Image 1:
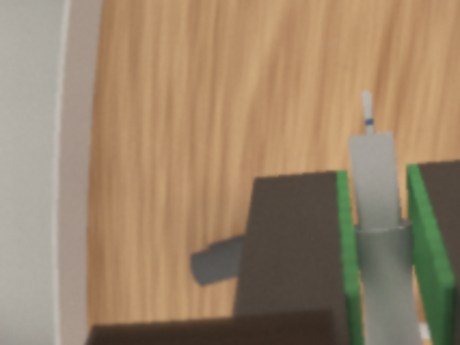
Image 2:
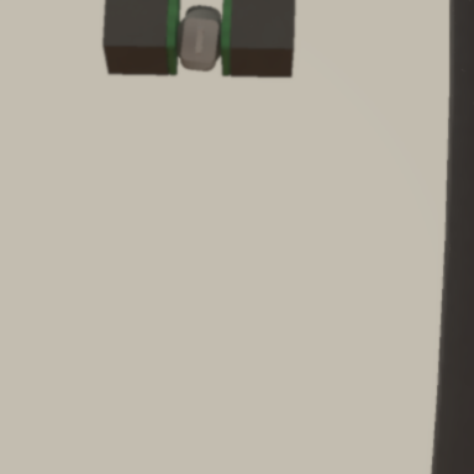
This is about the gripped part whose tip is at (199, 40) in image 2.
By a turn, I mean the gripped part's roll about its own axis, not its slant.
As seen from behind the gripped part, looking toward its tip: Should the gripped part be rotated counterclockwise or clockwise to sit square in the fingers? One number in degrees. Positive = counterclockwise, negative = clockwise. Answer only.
-5

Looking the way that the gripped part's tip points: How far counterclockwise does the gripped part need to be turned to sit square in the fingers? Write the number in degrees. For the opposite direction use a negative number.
-5
